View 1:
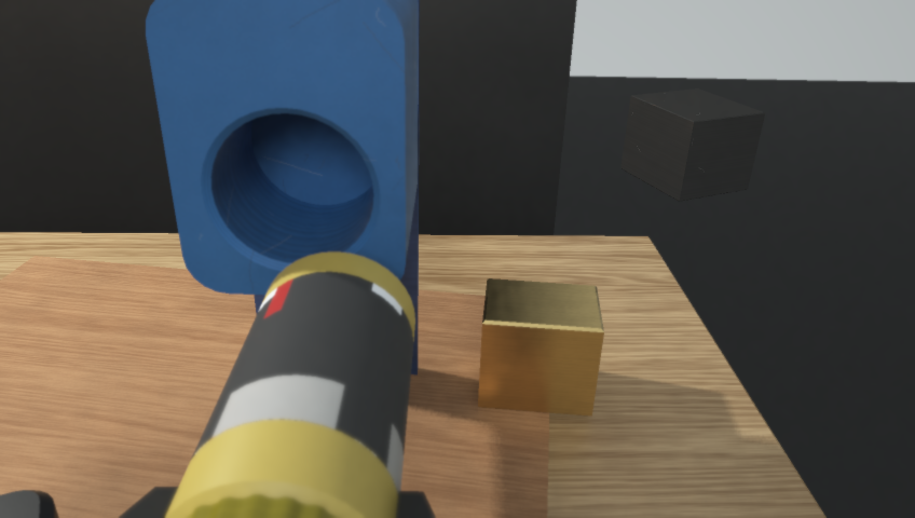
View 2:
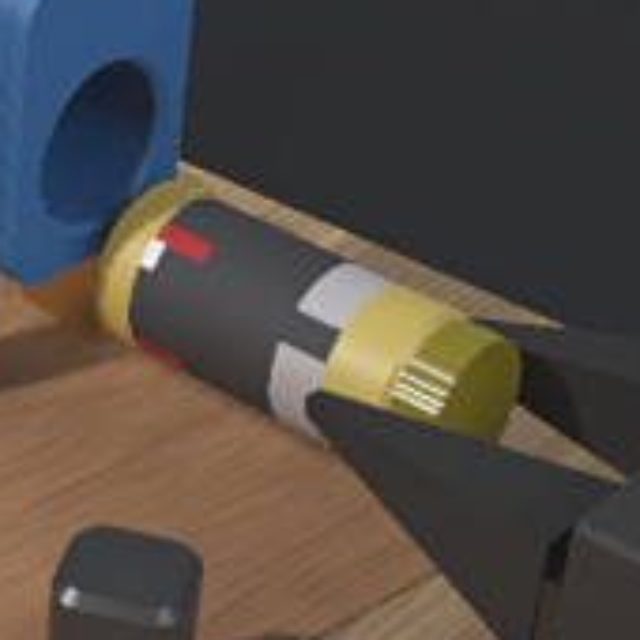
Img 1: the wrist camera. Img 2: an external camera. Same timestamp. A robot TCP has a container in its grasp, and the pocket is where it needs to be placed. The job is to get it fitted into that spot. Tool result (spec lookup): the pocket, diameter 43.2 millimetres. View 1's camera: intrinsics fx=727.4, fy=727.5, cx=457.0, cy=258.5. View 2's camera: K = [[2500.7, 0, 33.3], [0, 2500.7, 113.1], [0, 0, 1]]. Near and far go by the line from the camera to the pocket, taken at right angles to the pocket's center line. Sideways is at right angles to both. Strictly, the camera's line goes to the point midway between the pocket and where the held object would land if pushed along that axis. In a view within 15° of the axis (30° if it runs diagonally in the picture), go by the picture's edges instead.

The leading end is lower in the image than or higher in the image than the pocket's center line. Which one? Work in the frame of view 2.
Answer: Lower

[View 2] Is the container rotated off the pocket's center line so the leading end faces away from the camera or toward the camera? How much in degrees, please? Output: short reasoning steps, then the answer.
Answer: Leading end at (142, 255)
50 mm back along its center line: (302, 334)
If it were straight, that would be at (301, 335)
The difference has a component of 0.6 px away from the camera
At about 1.92 px/mm, that's 0.6 / 1.92 = 0.3 mm
Its rear end leans asin(0.3 / 50) = 0° that way
Answer: 0°

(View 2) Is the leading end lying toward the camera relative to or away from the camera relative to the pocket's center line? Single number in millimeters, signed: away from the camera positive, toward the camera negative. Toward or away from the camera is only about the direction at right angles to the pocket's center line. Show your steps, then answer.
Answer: View 2: leading end at (142, 255), pocket at (104, 146)
View 1: leading end at (340, 315), pocket at (291, 195)
Let g be the gap along the axis, d the offset away from view 2's camera, and s the offset downward in view 2
s ≈ 20.2 mm
In view 2 it looks 20.3 mm out along the axis: 0.84 g + 0.55 d - 0.01 s = 20.3
In view 1 it looks 27.4 mm across the axis (right is positive): 0.99 d - 0.11 s = 27.4
Solving: g = 4.8 mm, d = 29.9 mm
Answer: 29.9

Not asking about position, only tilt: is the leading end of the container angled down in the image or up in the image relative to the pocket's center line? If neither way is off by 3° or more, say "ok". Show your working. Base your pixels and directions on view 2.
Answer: Leading end at (142, 255)
50 mm back along its center line: (302, 334)
If it were straight, that would be at (301, 335)
The difference has a component of 1.8 px up in the image
At about 4.16 px/mm, that's 1.8 / 4.16 = 0.4 mm
Its rear end leans asin(0.4 / 50) = 0° that way
Answer: ok
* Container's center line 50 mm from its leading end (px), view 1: (309, 436)
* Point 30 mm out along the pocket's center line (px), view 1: (263, 246)
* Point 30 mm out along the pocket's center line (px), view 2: (200, 192)
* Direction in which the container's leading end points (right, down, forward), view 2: [-0.75, -0.35, 0.57]
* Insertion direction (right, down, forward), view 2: [-0.74, -0.35, 0.57]
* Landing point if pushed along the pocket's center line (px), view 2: (126, 248)
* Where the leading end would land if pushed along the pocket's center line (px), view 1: (343, 305)
